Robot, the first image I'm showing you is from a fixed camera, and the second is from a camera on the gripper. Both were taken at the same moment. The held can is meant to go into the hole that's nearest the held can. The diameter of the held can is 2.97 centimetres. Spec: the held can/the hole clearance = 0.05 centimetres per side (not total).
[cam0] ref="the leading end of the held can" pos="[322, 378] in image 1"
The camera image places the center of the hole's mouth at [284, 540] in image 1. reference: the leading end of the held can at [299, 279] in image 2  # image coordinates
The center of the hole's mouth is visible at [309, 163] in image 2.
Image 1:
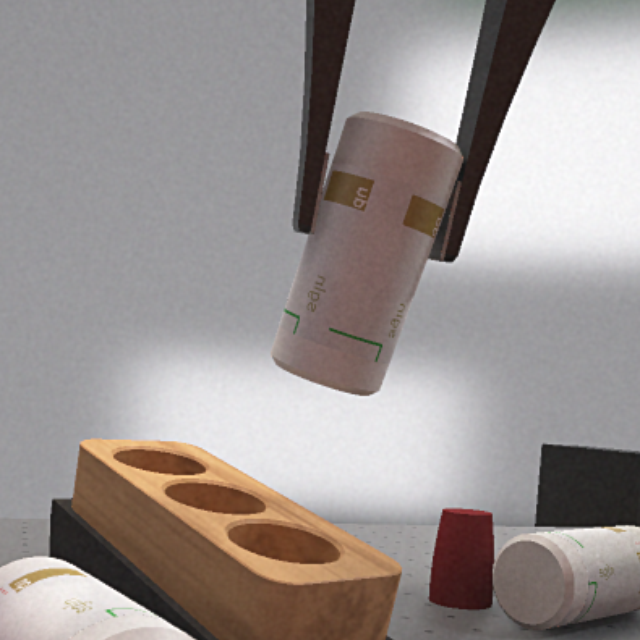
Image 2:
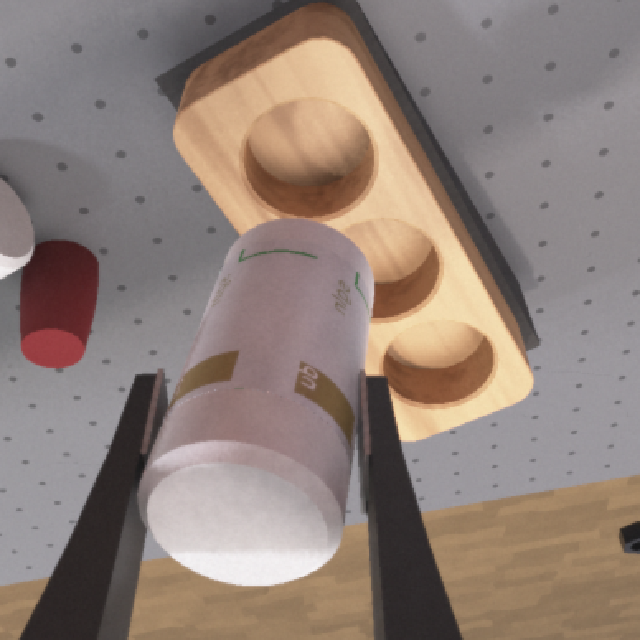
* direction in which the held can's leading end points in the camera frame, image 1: [-0.32, 0.92, 0.25]

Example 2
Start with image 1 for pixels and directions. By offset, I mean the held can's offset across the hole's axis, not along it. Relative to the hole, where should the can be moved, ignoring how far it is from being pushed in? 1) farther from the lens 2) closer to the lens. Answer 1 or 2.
2
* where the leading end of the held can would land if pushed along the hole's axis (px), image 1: [290, 538]
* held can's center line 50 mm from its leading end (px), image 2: [252, 463]
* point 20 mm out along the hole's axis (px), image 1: [299, 469]
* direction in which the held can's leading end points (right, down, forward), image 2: [0.14, -0.59, 0.79]
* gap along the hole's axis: 44 mm
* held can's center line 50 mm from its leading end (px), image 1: [389, 184]
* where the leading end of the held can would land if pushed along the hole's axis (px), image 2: [302, 169]

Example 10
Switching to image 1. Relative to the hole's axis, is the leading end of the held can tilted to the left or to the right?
left

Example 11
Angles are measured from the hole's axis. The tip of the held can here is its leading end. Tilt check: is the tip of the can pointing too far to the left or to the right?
left

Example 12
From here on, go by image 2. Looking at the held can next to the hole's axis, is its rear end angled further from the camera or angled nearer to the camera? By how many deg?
nearer, 1°

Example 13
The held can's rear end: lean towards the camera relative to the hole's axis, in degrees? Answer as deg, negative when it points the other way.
1

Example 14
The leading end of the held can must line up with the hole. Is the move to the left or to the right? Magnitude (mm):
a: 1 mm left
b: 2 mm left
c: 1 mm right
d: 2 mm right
d
